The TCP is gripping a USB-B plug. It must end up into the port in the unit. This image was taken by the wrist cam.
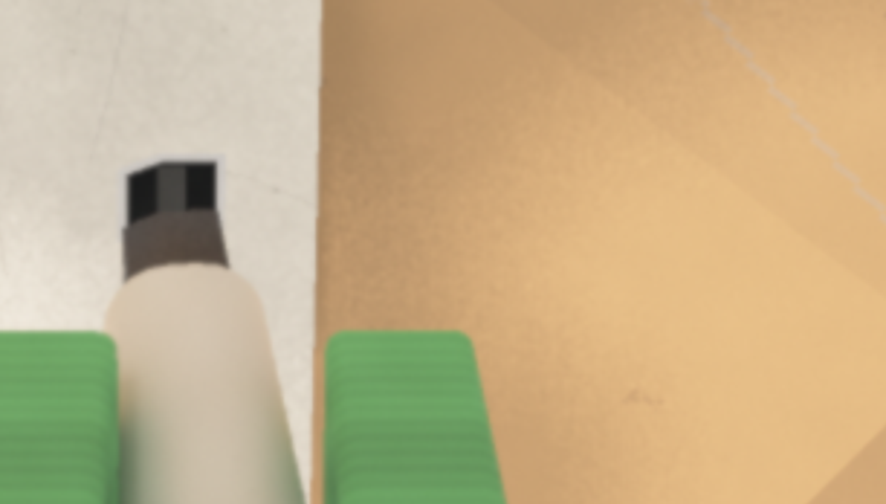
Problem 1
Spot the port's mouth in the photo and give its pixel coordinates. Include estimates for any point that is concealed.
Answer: (171,205)
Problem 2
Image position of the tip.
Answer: (170,256)
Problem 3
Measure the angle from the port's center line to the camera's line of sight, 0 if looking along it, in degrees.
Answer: 27
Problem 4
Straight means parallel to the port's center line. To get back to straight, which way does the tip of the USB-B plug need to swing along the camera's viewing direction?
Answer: Away from the camera
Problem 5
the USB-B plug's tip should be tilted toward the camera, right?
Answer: no
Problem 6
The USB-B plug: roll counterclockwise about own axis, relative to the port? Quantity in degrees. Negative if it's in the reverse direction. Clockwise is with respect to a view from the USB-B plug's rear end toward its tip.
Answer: 0
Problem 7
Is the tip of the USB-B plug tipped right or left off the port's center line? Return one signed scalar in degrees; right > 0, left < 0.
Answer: -6
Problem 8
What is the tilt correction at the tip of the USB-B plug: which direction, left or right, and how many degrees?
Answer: Right, 6°
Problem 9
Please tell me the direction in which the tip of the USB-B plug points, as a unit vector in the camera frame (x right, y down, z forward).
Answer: [-0.11, -0.39, 0.91]
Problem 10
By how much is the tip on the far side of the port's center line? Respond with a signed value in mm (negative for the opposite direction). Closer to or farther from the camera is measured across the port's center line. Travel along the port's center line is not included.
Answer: -4.1
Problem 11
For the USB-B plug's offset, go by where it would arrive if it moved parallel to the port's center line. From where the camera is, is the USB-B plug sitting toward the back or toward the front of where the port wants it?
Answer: front
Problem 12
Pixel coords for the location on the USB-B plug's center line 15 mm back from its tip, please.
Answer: (187,367)
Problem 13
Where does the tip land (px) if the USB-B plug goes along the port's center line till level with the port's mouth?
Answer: (174,161)
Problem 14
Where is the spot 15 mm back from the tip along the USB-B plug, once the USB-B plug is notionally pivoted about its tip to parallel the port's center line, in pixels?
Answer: (165,360)
